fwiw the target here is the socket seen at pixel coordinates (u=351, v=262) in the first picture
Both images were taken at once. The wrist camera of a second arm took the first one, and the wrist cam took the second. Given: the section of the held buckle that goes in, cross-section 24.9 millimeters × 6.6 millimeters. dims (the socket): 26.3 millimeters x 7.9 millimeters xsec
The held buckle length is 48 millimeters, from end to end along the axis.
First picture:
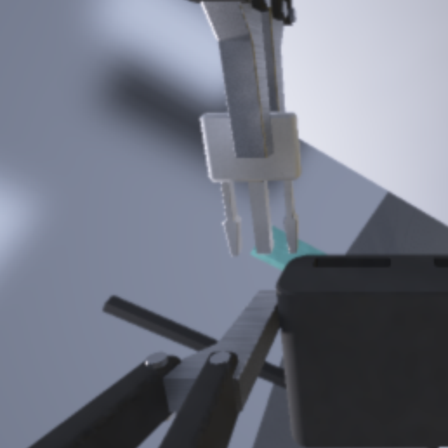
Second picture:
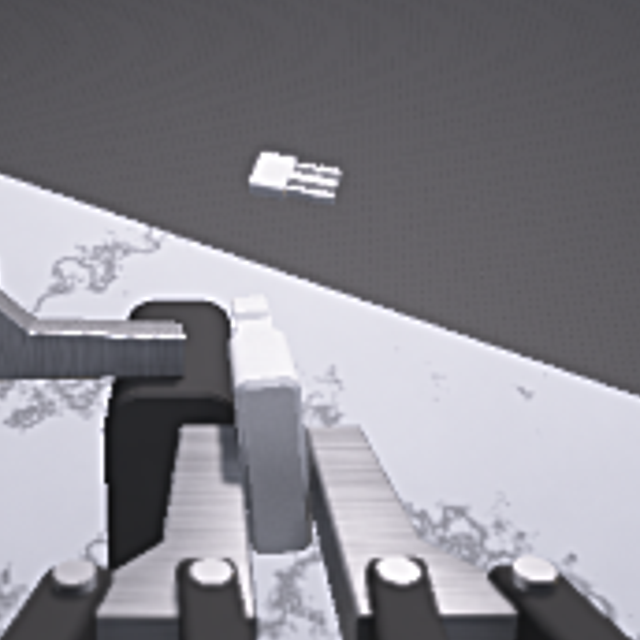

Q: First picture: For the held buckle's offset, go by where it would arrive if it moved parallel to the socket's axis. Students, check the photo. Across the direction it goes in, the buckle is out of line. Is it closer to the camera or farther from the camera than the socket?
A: Farther

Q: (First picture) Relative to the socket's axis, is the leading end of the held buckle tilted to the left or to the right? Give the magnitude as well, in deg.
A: 0 degrees

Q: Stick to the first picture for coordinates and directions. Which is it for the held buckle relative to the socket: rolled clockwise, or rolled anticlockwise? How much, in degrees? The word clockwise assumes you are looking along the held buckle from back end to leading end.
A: 6 degrees anticlockwise

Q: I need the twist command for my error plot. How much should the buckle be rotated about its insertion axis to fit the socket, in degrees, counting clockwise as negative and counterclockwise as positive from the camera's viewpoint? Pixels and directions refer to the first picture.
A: -6°

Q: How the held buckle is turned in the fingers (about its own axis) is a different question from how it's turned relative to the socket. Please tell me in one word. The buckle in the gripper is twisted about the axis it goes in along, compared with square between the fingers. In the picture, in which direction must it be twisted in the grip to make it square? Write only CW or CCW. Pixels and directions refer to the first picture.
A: CW
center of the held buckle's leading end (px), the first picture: (265, 251)
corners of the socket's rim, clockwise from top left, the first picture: (315, 257), (390, 257), (390, 267), (311, 267)
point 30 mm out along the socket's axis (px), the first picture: (349, 175)
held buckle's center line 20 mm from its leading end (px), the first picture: (259, 197)
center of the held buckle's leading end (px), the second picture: (253, 350)
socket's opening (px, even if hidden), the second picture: (206, 493)
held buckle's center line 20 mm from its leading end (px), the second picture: (261, 392)
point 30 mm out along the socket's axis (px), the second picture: (209, 582)
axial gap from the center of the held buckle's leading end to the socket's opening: 0 mm
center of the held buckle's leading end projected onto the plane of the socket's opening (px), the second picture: (253, 350)
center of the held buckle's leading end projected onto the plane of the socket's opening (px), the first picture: (265, 251)
